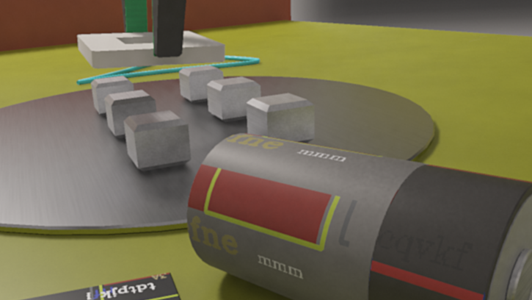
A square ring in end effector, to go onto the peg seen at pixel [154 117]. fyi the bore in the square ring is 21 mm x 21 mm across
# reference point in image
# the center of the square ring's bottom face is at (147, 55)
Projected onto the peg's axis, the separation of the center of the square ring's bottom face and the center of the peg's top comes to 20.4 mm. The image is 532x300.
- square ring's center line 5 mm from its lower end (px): (146, 42)
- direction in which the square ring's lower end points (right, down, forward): [0.00, 0.92, 0.38]
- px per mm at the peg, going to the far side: 0.6
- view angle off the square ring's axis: 81 degrees
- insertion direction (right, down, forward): [0.08, 0.93, 0.36]
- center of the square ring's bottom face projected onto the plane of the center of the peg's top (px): (152, 106)
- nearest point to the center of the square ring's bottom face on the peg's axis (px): (148, 61)

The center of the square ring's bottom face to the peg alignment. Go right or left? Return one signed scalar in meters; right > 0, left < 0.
0.0002

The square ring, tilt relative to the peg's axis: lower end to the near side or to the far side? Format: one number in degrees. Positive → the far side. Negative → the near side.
2

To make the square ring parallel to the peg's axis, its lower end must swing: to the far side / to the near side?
near side

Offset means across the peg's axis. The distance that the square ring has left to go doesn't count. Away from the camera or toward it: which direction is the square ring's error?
Away from the camera.

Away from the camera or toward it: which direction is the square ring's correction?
Toward the camera.

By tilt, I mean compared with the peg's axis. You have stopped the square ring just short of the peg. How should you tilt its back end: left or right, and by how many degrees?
Left, 4°

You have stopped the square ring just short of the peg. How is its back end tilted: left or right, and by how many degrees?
Right, 4°
